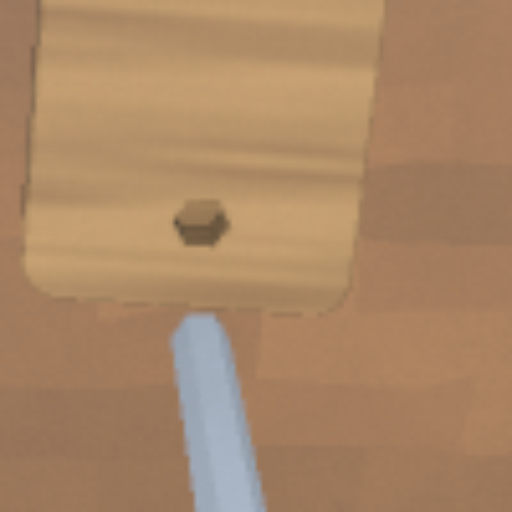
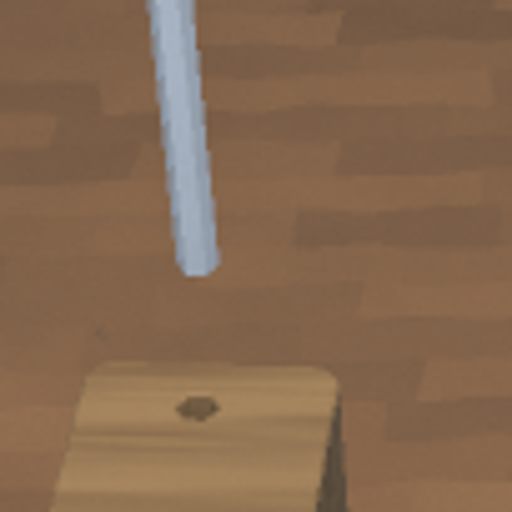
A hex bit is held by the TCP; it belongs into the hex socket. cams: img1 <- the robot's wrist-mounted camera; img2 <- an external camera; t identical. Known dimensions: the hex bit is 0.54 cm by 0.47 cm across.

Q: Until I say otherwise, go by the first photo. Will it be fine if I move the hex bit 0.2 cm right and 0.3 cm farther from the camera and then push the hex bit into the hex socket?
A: No. That move goes the wrong way. Turn the hex bit 4° clockwise, as seen from its back end. Move the hex bit 0.2 cm right and 0.3 cm closer to the camera. Then guide it straight in.
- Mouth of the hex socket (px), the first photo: (201, 225)
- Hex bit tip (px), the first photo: (199, 337)
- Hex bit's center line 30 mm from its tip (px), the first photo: (227, 492)
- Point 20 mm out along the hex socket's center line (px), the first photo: (217, 300)
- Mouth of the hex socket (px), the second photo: (197, 406)
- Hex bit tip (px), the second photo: (198, 266)
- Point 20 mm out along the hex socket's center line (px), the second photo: (183, 287)
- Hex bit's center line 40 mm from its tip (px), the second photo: (170, 5)
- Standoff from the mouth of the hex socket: 2.1 cm
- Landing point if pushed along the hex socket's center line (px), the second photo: (211, 390)
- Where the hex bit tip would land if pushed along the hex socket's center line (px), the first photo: (185, 255)
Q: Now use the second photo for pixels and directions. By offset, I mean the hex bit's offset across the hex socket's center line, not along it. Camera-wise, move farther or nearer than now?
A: Nearer
